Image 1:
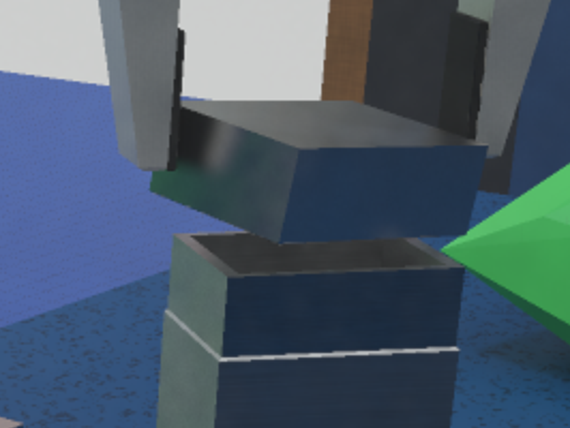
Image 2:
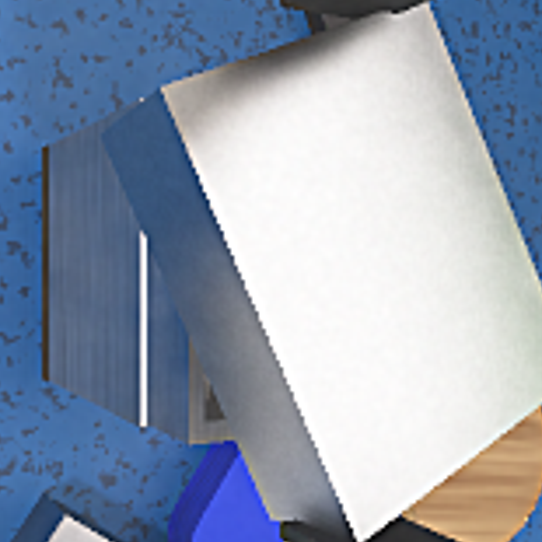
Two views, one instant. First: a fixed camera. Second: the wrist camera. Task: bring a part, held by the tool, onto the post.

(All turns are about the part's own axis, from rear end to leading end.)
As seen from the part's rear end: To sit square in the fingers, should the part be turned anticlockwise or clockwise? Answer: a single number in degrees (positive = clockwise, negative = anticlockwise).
23
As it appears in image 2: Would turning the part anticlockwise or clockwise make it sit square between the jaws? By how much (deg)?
23° clockwise
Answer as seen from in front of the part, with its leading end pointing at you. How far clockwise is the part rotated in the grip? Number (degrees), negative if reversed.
23
